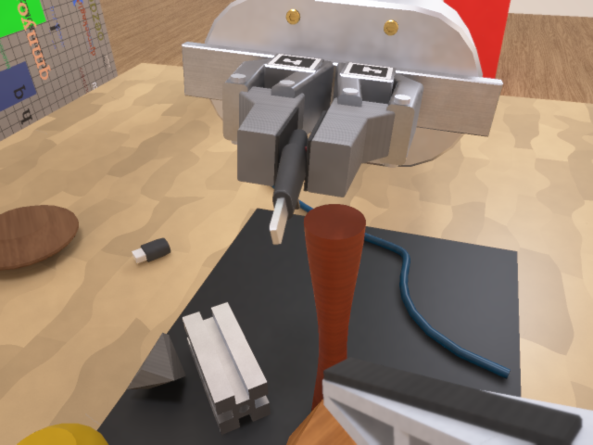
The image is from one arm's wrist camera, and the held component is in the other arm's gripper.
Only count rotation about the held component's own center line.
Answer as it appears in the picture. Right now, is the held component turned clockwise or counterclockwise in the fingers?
counterclockwise
